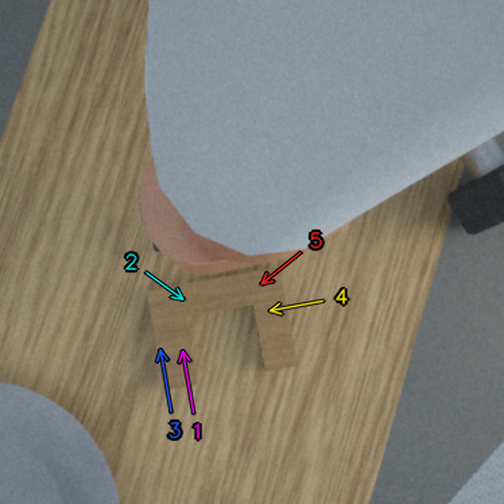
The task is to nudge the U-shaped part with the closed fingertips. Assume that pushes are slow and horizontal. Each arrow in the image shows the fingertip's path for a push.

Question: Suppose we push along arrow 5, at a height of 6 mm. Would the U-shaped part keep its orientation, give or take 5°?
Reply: Yes
